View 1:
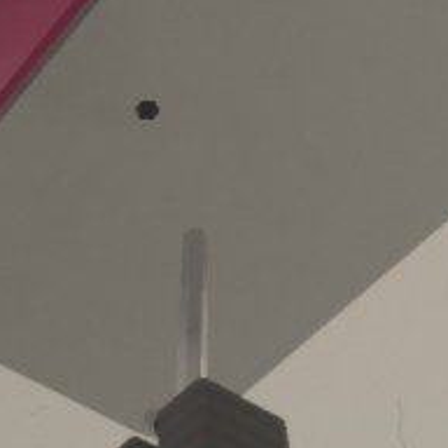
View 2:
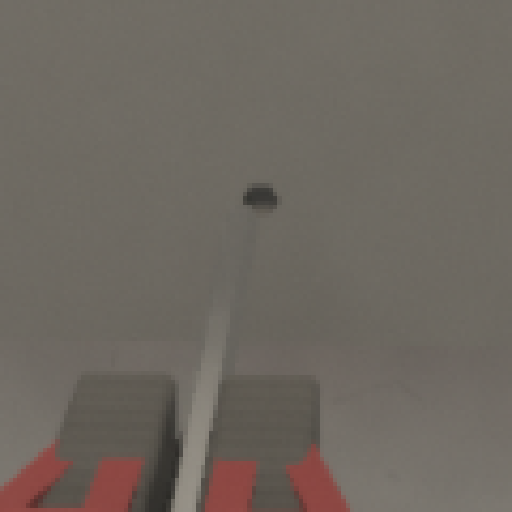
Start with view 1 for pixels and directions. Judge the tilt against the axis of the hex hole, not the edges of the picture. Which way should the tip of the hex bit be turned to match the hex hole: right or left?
Left
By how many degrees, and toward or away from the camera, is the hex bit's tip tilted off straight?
4.3 degrees, away from the camera.
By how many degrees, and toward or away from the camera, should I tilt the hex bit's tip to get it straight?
4.3 degrees, toward the camera.
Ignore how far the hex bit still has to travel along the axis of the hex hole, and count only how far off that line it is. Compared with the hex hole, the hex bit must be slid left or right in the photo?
Left
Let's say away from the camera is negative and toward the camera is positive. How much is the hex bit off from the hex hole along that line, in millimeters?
-4.6 mm
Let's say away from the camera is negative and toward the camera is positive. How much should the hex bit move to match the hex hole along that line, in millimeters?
+4.6 mm
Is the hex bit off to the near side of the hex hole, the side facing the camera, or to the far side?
far
